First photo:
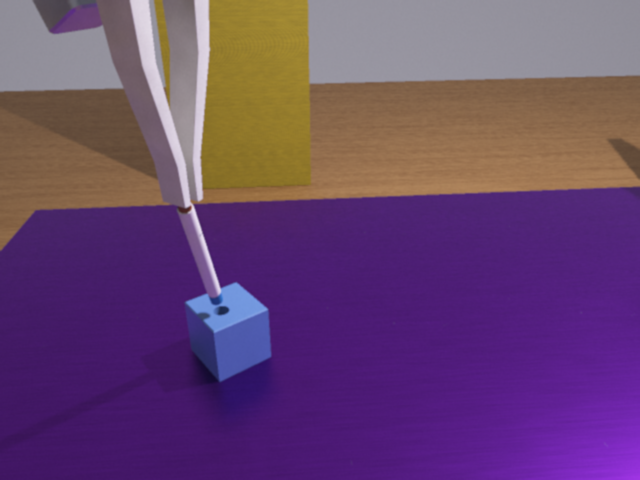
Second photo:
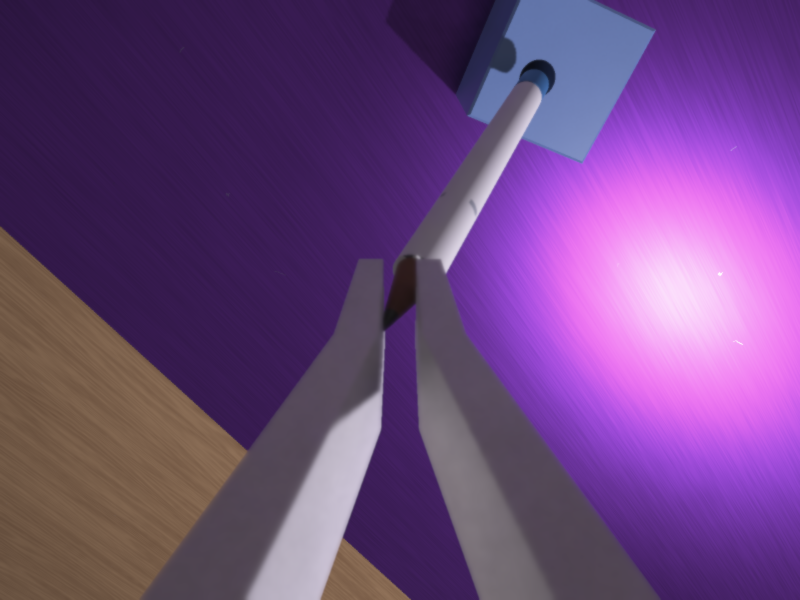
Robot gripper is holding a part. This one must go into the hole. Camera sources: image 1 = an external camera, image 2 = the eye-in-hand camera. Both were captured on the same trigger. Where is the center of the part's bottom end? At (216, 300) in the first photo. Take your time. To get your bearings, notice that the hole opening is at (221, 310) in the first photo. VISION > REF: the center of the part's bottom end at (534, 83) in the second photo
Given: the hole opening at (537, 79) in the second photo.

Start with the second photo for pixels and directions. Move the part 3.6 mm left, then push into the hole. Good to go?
No. That move goes the wrong way. Tilt the part's rear end 22 degrees right and 12 degrees toward the top of the picture, pivoting on its leading end. Move the part 3.6 mm right. Then slide it straight in.

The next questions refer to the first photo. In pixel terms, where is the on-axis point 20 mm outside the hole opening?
(218, 290)

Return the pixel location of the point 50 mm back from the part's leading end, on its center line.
(205, 266)

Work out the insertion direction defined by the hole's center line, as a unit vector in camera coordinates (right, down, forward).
[0.01, 0.88, 0.48]

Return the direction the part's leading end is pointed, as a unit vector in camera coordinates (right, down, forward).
[0.02, 0.59, 0.81]

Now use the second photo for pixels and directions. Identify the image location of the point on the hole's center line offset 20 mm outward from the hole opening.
(549, 86)

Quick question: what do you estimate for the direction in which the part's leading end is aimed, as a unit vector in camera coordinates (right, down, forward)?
[0.37, -0.61, 0.70]

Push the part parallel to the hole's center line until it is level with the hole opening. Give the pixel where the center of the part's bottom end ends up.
(527, 78)

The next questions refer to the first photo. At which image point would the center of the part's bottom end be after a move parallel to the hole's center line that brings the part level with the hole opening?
(218, 312)

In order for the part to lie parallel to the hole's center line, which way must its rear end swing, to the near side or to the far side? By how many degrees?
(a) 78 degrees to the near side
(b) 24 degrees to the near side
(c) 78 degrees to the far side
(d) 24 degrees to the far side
d

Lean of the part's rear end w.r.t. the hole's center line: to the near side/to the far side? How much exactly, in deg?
near side, 24 degrees
